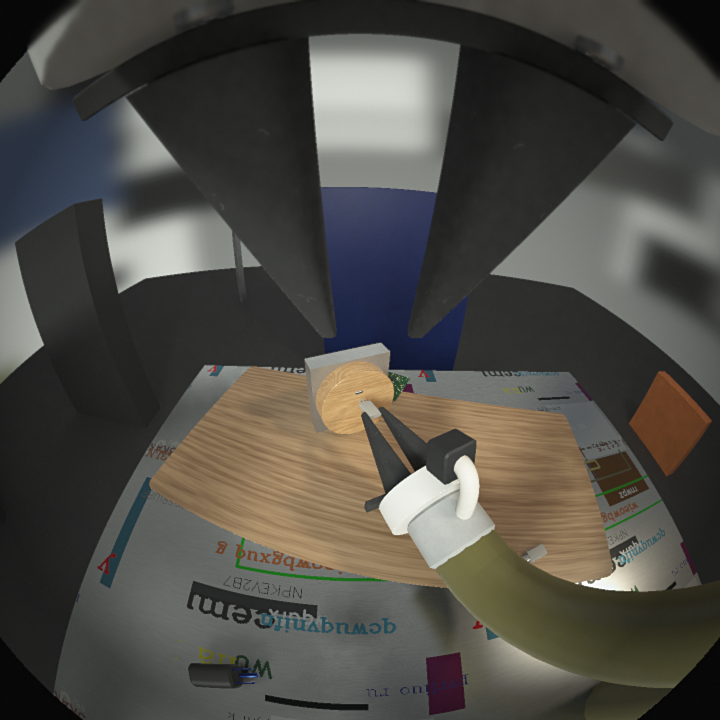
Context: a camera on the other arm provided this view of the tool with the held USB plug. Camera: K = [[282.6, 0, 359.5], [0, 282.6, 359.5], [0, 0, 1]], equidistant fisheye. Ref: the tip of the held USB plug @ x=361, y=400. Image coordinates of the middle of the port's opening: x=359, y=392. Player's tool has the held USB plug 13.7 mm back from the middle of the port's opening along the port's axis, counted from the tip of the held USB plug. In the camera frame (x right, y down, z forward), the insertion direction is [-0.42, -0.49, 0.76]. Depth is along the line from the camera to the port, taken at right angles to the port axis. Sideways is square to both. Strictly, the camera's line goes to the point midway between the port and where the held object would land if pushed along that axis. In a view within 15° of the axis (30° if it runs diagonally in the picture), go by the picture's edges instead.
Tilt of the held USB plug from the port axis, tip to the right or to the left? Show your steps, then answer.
Tip at x=361, y=400
20 mm back along its center line: x=370, y=410
If it were straight, that would be at x=369, y=411
The difference has a component of 1.1 px to the right
At about 0.95 px/mm, that's 1.1 / 0.95 = 1.2 mm
Its rear end leans asin(1.2 / 20) = 3° that way, so its tip points to the left
=> left

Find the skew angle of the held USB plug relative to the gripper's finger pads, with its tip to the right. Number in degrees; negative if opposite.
-4
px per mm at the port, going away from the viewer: 0.6
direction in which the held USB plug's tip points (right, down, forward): [-0.48, -0.48, 0.74]
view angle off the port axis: 45°
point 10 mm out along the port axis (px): x=362, y=397
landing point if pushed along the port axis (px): x=356, y=392
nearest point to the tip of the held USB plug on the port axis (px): x=364, y=399
